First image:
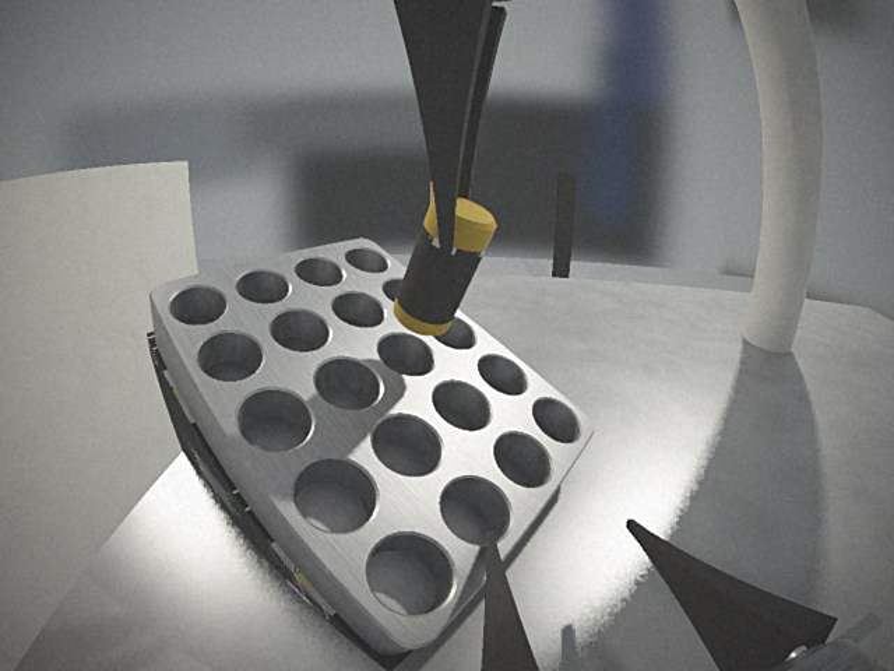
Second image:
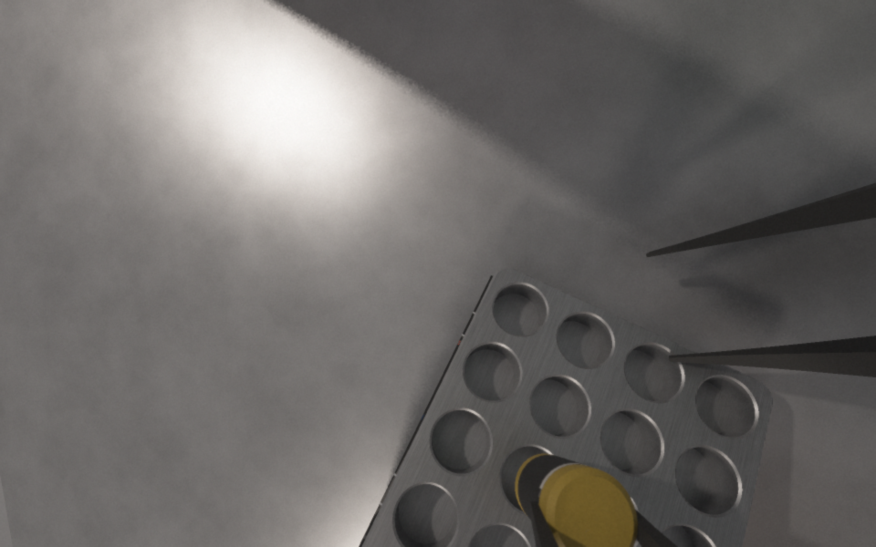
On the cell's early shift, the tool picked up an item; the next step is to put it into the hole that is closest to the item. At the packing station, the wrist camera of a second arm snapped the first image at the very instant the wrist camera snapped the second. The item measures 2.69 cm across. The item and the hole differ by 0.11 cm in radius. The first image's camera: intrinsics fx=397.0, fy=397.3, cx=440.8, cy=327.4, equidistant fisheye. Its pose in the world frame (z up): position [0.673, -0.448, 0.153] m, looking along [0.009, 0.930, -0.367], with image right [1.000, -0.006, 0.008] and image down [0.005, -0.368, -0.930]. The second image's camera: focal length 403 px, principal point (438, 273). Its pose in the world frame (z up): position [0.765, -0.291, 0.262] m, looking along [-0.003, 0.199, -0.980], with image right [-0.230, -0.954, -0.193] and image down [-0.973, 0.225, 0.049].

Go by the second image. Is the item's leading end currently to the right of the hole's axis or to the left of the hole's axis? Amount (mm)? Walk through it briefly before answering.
Leading end at (546, 487), hole at (532, 479)
Gap along the axis ≈ 22.5 mm
Pushed straight in, it lands at (534, 480)
Its miss has a component of 2.1 px right
Scale that way ≈ 2.11 px/mm
Offset = 2.1 / 2.11 = 1.0 mm
Final answer: 1.0 mm right
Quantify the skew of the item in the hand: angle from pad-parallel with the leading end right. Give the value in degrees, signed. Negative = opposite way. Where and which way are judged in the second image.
0
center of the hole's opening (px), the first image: (407, 353)
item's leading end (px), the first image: (420, 319)
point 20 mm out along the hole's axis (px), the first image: (419, 322)
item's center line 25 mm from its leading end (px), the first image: (439, 273)
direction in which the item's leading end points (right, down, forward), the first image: [-0.34, 0.74, 0.57]
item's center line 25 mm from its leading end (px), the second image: (563, 499)
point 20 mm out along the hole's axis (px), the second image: (542, 486)
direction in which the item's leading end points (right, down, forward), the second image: [0.00, 0.34, 0.94]
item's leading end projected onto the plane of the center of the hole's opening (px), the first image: (405, 354)
